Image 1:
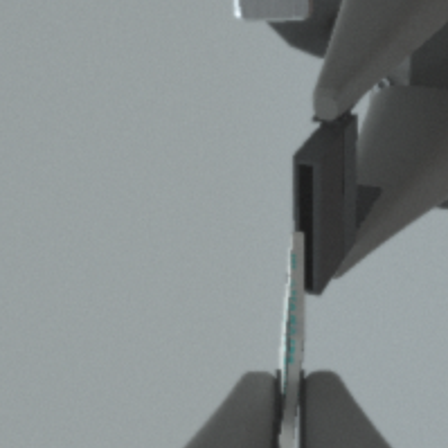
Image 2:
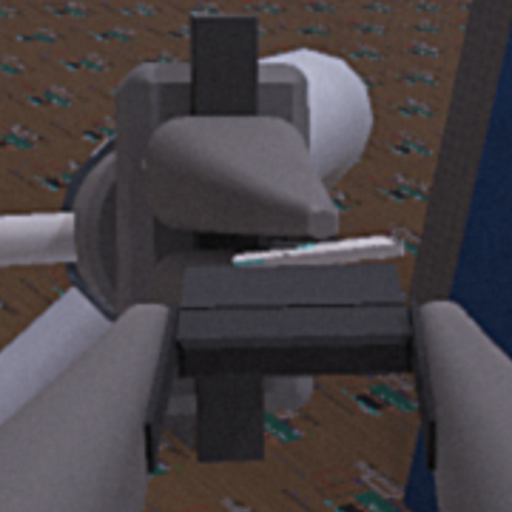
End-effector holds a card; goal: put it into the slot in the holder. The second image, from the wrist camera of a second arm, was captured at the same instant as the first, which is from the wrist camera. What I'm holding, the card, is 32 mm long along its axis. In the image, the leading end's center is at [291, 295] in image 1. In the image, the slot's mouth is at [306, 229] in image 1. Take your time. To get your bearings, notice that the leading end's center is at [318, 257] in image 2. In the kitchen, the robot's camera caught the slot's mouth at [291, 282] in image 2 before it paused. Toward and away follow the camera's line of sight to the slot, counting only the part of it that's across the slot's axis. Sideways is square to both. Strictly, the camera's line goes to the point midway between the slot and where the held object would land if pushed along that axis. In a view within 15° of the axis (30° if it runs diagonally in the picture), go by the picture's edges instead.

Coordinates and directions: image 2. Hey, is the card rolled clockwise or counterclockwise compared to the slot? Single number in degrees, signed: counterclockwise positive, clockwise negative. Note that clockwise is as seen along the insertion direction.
-5
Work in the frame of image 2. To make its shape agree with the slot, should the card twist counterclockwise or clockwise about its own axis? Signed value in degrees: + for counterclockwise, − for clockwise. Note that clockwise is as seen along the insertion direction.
5
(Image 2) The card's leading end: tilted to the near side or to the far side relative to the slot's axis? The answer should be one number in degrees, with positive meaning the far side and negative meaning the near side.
-19
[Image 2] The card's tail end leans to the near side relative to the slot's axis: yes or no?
No
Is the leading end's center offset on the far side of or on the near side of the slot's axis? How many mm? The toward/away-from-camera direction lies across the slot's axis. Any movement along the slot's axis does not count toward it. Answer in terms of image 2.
3.2 mm to the far side
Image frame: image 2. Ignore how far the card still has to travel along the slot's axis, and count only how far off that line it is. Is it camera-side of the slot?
No.
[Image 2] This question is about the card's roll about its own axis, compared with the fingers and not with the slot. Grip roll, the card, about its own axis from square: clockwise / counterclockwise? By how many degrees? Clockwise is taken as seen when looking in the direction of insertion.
5° clockwise
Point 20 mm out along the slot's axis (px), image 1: [267, 280]
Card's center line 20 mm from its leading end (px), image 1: [290, 361]
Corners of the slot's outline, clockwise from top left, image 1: [298, 163], [313, 165], [313, 290], [299, 288]
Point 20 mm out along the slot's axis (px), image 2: [288, 230]
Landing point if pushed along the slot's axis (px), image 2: [323, 302]
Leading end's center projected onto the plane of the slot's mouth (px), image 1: [321, 252]
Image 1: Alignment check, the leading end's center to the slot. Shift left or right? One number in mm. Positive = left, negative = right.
4.7
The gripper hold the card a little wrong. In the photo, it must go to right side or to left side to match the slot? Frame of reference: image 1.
Left side
